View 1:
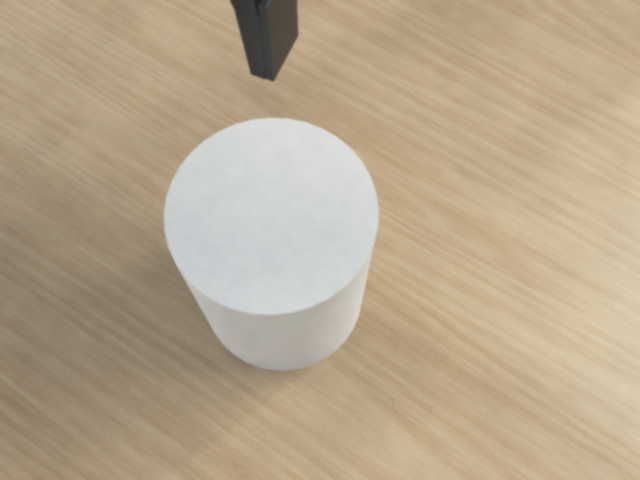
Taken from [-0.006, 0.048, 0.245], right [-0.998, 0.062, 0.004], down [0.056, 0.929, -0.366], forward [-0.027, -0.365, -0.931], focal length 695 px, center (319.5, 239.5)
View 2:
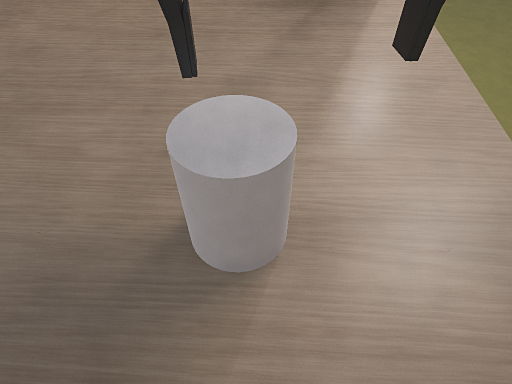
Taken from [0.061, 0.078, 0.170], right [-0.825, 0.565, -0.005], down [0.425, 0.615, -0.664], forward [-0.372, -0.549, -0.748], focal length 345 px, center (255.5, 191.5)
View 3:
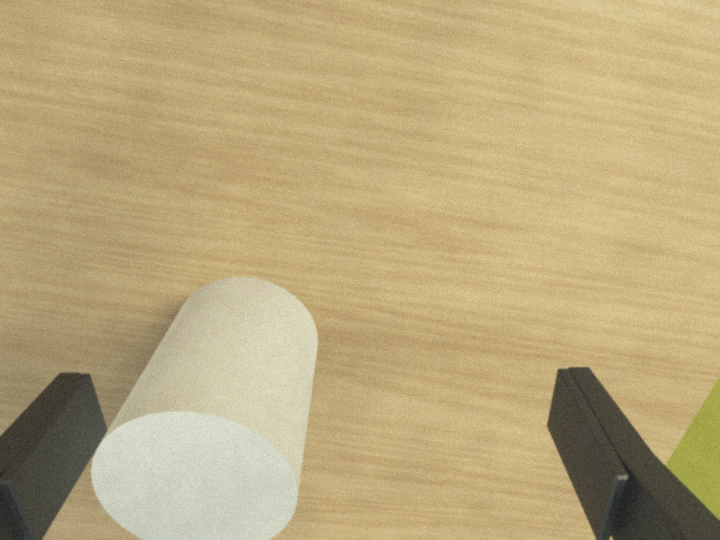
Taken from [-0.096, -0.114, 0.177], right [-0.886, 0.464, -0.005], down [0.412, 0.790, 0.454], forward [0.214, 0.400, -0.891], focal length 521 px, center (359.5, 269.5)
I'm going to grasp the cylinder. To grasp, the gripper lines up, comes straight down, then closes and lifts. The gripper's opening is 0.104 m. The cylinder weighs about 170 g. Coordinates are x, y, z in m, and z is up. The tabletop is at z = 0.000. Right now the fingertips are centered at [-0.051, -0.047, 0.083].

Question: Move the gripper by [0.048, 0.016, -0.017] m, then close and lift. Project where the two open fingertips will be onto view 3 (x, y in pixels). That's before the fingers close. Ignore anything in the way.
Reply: [35, 459] and [391, 455]

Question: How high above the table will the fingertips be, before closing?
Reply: 0.067 m

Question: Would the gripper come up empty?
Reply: No
